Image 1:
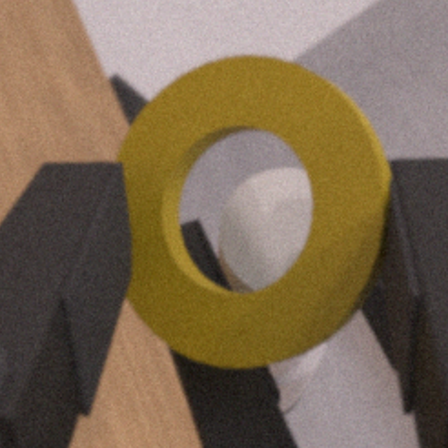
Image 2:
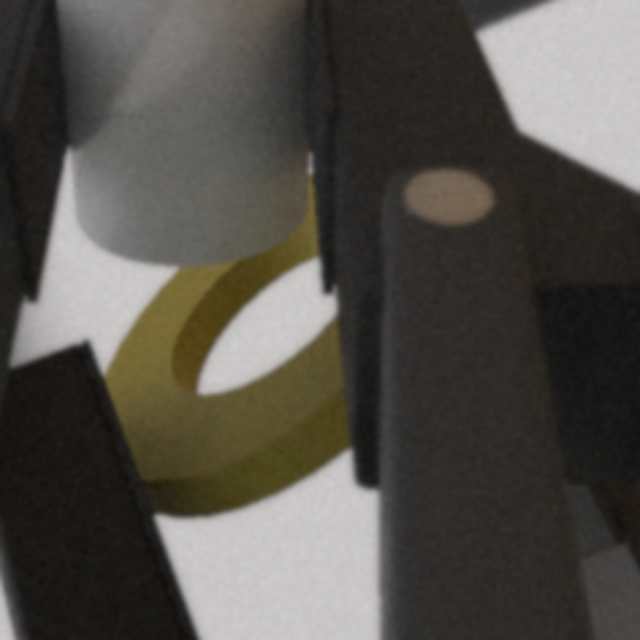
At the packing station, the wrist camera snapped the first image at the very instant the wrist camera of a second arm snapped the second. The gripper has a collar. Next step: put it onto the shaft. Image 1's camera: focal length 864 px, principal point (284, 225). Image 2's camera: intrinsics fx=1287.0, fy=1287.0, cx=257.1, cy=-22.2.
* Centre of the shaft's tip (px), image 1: (289, 231)
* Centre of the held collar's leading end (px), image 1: (249, 212)
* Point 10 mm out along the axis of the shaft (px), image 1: (295, 204)
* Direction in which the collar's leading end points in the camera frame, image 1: [0.42, 0.06, 0.90]
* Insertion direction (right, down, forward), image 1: [-0.08, 0.36, 0.93]
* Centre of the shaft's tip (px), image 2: (192, 201)
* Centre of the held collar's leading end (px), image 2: (267, 300)
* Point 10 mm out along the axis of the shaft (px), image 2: (197, 304)
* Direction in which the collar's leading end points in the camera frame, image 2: [-0.57, -0.78, -0.25]
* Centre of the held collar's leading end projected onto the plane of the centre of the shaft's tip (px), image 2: (264, 193)
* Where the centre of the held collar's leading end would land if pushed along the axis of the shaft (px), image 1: (246, 240)
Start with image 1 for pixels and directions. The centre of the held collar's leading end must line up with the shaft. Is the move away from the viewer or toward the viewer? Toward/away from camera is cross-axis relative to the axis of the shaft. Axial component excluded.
Away
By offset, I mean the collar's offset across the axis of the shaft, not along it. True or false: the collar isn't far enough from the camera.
True
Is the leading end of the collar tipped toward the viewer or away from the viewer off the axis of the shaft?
Away
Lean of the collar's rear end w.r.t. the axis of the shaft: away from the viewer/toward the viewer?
Toward
